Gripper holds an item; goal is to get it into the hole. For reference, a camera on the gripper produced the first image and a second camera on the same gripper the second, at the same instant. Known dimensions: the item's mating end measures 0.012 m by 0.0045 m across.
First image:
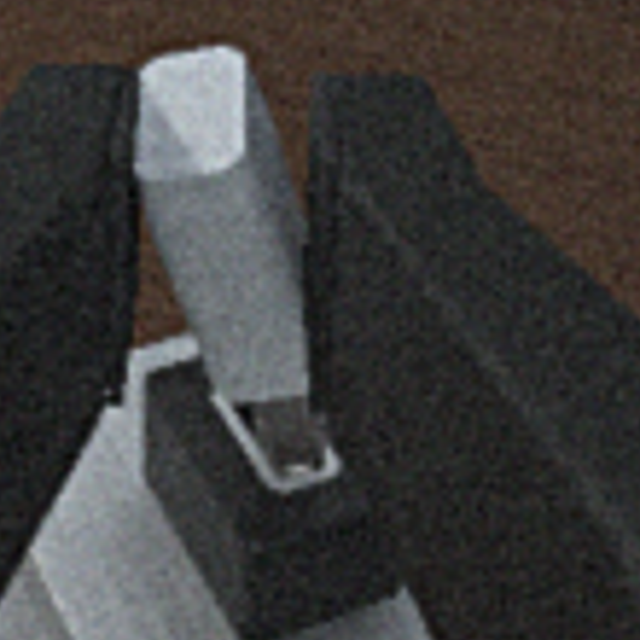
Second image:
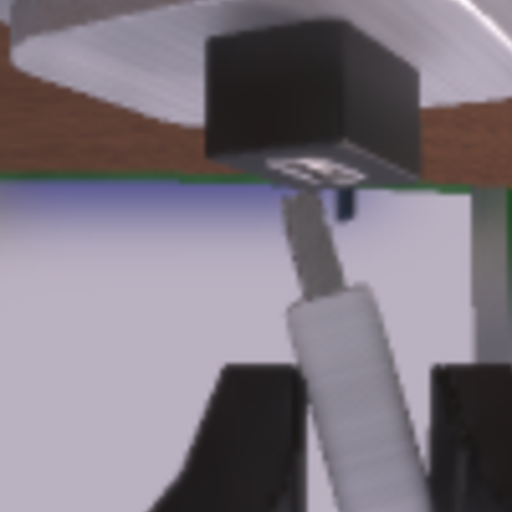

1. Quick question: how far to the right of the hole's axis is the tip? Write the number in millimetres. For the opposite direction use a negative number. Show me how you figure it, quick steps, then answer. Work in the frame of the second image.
Tip at (299, 208), hole at (318, 170)
Gap along the axis ≈ 5.0 mm
Pushed straight in, it lands at (299, 166)
Its miss has a component of 18.4 px to the left
Scale that way ≈ 8.51 px/mm
Offset = 18.4 / 8.51 = 2.2 mm
Final answer: -2.2

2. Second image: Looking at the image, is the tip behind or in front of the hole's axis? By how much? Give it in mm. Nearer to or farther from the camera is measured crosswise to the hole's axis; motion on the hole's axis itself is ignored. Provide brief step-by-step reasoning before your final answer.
The second image: tip at (299, 208), hole at (318, 170)
The first image: tip at (300, 413), hole at (274, 429)
Let g be the gap along the axis, d the offset away from the second image's camera, and s the offset to the right in the second image
s ≈ -2.2 mm
In the second image it looks 4.4 mm out along the axis: 0.98 g + 0.2 d = 4.4
In the first image it looks 1.7 mm out along the axis: 0.69 g + 0.72 d - 0.03 s = 1.7
Solving: g = 5.0 mm, d = -2.5 mm
Final answer: 2.5 mm in front

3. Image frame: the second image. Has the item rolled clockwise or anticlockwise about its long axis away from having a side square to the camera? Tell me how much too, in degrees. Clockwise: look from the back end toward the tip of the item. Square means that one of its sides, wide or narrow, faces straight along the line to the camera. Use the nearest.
3 deg clockwise

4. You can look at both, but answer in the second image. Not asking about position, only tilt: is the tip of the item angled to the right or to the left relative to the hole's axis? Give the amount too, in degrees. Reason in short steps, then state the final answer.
Tip at (299, 208)
30 mm back along its center line: (370, 456)
If it were straight, that would be at (299, 466)
The difference has a component of 70.0 px to the right
At about 8.77 px/mm, that's 70.0 / 8.77 = 8.0 mm
Its back end leans asin(8.0 / 30) = 15° that way, so its tip points to the left
Final answer: 15 deg left

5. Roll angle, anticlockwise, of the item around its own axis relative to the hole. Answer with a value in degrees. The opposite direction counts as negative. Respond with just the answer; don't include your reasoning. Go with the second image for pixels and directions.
-27

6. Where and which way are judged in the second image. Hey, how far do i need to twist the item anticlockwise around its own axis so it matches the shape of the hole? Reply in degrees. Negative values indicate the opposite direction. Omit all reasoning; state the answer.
+27

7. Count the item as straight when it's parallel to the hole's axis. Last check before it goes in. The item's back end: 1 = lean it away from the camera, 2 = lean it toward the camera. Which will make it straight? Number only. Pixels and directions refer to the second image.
1

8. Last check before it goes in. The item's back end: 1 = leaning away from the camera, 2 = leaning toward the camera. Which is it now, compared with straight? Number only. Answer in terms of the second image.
2
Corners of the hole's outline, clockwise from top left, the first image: (222, 394), (269, 378), (329, 467), (280, 483)
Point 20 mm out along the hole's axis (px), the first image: (283, 274)
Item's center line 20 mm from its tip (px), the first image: (249, 276)
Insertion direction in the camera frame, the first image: [-0.01, 0.78, 0.62]
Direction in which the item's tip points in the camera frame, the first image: [0.27, 0.68, 0.68]
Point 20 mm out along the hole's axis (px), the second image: (318, 337)
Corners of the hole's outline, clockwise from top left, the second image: (274, 162), (314, 158), (359, 177), (322, 181)
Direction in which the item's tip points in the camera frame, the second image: [-0.27, -0.96, 0.07]
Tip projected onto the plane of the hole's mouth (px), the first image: (297, 450)

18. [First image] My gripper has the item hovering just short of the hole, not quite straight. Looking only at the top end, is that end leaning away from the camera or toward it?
Toward the camera.

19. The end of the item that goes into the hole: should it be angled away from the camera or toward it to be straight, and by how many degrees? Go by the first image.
Toward the camera, 8°
